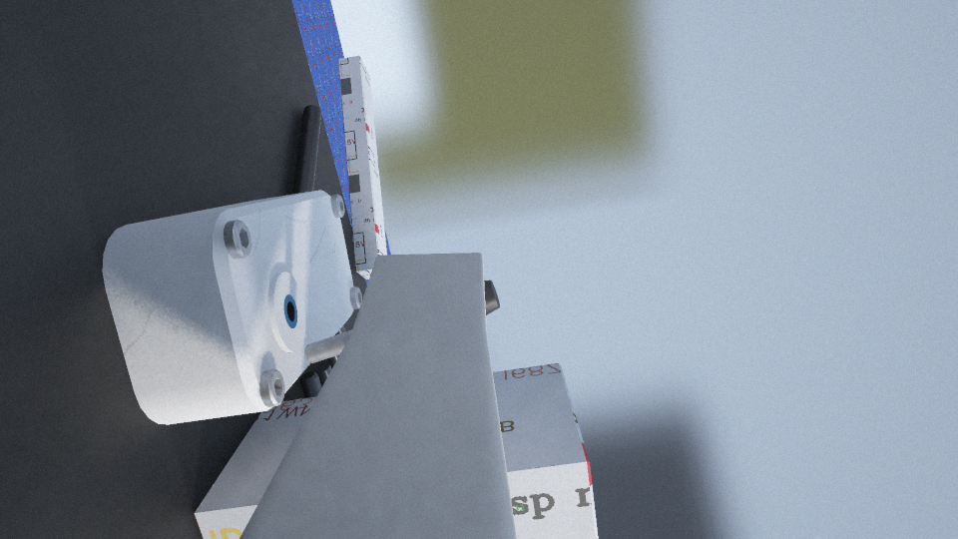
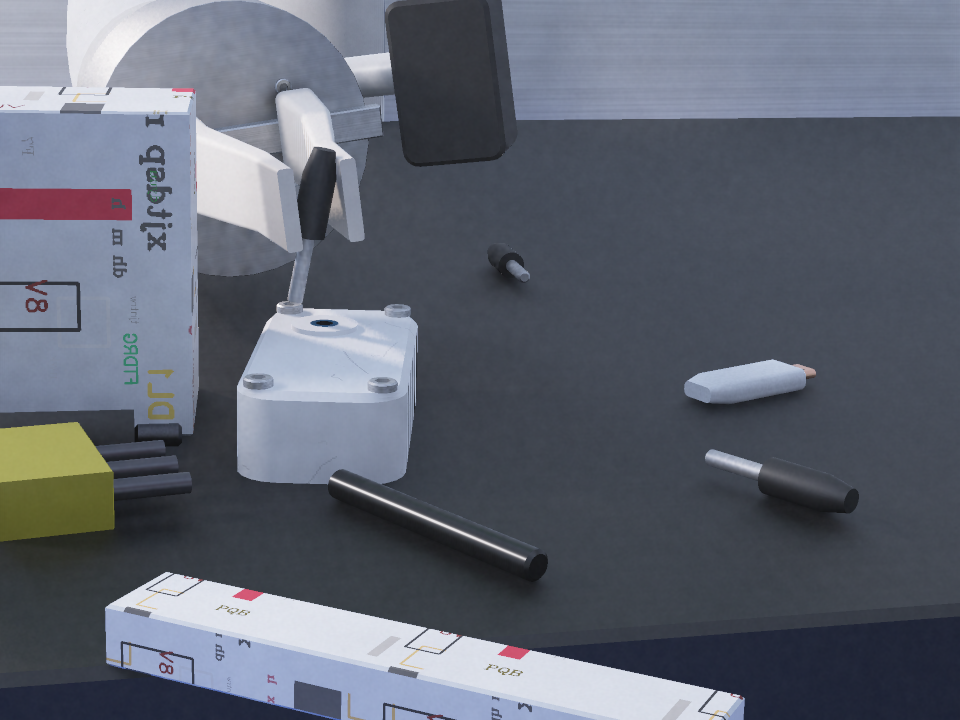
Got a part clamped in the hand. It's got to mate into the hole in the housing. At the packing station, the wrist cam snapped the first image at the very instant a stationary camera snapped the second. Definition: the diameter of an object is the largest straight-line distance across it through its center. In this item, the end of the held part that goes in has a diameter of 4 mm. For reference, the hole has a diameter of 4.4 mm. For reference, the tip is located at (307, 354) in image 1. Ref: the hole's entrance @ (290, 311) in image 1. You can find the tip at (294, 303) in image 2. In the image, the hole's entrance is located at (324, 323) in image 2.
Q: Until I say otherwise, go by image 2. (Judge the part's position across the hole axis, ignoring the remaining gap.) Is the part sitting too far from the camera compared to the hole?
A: Yes
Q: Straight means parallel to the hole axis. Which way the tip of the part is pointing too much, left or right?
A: It points too much to the left.
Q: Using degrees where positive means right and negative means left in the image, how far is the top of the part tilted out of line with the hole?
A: 10.6°
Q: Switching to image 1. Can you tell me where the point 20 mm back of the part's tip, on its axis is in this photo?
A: (398, 325)
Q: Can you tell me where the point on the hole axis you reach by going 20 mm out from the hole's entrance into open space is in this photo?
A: (383, 298)
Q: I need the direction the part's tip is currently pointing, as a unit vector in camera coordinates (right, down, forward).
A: [-0.94, 0.31, 0.12]
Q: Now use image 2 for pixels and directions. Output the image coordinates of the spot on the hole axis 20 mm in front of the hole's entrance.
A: (325, 246)
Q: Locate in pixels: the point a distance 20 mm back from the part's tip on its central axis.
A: (309, 228)
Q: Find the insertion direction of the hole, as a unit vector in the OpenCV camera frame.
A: [-0.03, 0.96, 0.26]
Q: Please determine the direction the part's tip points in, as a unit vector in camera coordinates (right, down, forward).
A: [-0.21, 0.95, 0.22]
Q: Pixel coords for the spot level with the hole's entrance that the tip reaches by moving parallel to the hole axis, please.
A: (294, 316)
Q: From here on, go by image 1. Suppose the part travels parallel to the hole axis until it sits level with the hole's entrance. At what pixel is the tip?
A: (290, 357)
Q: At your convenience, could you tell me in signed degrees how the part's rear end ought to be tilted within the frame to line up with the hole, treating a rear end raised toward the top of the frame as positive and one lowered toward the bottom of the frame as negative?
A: -9.5°
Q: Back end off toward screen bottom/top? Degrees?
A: Toward screen top, 9.5°
